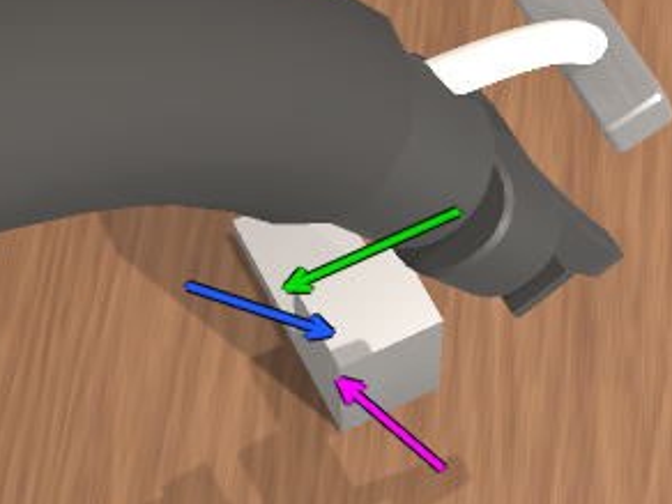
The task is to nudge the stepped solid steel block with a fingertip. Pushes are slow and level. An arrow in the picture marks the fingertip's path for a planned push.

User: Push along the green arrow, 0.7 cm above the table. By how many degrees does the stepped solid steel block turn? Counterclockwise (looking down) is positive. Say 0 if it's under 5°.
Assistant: 47

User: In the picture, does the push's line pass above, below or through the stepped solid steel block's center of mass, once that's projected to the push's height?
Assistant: Above it

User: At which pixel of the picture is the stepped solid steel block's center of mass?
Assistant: (354, 319)

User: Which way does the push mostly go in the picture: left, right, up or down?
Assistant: left

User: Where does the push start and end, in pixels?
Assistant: From (456, 211) to (288, 287)
